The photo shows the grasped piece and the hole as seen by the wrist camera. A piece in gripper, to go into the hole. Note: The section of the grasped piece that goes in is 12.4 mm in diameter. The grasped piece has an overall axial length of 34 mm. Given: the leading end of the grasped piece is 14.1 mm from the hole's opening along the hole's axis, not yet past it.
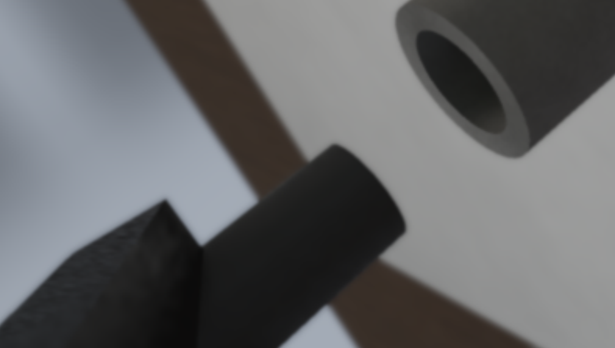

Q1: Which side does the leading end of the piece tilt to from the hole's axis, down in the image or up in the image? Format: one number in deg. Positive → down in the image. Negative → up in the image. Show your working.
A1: Leading end at [367, 189]
20 mm back along its center line: [210, 321]
If it were straight, that would be at [210, 321]
The difference has a component of 0.0 px up in the image
At about 10.59 px/mm, that's 0.0 / 10.59 = 0.0 mm
Its back end leans asin(0.0 / 20) = 0° that way
Final answer: 0

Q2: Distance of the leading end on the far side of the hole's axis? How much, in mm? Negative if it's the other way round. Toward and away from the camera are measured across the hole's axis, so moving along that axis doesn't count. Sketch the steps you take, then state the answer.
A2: Leading end at [367, 189], hole at [460, 82]
Gap along the axis ≈ 14.1 mm
Pushed straight in, it lands at [468, 103]
Its miss has a component of 7.0 px farther from the camera
Scale that way ≈ 3.38 px/mm
Offset = 7.0 / 3.38 = 2.1 mm
Final answer: 2.1

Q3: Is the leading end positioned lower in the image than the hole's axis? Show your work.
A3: Leading end at [367, 189], hole at [460, 82]
Gap along the axis ≈ 14.1 mm
Pushed straight in, it lands at [468, 103]
Its miss has a component of 21.6 px down in the image
Scale that way ≈ 9.73 px/mm
Offset = 21.6 / 9.73 = 2.2 mm
Final answer: yes

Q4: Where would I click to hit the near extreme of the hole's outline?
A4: [478, 66]

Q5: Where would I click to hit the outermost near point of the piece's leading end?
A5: [379, 179]

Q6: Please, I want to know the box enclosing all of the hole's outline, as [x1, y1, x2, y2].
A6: [416, 30, 506, 134]

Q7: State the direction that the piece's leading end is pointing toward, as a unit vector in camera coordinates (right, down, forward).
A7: [0.73, -0.58, 0.35]

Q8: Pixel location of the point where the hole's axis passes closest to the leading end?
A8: [357, 168]
